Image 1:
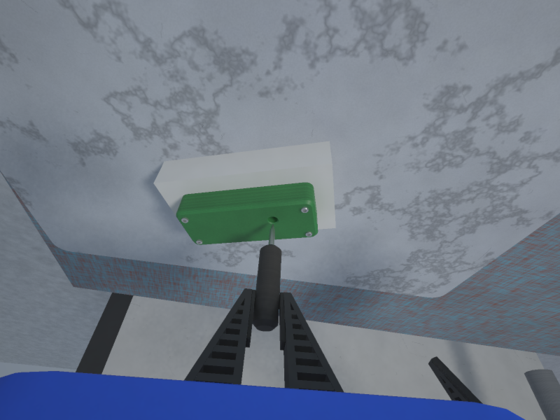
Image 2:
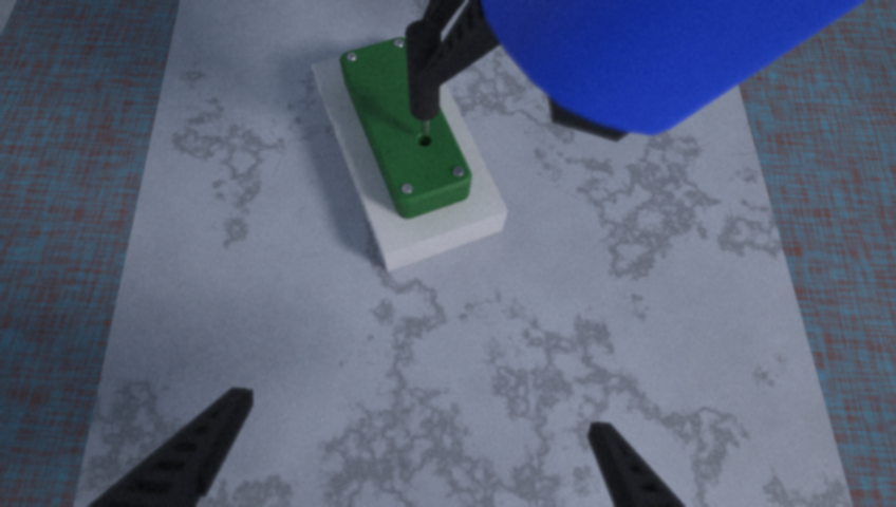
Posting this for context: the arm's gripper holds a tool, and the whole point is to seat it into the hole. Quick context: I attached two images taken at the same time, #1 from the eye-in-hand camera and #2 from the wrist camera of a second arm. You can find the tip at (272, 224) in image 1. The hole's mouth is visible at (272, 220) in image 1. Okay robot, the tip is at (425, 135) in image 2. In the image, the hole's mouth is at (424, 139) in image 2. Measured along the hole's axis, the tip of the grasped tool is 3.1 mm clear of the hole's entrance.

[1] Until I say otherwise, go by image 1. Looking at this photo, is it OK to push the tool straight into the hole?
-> Yes. It's lined up and straight, so slide it straight in.
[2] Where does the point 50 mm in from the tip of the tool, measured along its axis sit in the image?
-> (266, 311)
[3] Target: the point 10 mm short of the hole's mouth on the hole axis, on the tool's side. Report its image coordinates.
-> (271, 234)
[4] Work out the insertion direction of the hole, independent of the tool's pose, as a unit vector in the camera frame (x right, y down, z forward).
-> [0.04, -0.75, 0.66]
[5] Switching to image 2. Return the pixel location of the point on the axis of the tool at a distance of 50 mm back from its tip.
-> (423, 45)
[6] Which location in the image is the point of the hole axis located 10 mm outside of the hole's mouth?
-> (423, 125)
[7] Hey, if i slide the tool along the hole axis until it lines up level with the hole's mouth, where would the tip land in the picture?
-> (425, 140)
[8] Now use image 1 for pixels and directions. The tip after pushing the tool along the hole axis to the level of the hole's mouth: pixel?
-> (273, 220)
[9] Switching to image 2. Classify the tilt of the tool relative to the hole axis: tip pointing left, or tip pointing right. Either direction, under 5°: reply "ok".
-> ok
